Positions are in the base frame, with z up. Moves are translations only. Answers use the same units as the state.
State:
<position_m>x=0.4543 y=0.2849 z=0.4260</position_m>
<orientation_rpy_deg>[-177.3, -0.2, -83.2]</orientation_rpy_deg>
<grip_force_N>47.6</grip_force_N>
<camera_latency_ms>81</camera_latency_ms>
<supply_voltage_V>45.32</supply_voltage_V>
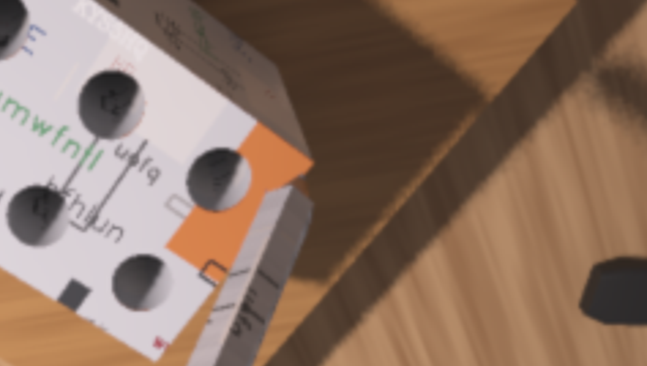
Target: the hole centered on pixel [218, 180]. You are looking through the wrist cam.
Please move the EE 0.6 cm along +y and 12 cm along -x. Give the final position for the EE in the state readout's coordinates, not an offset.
x=0.3343 y=0.2909 z=0.4260
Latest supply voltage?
45.32 V
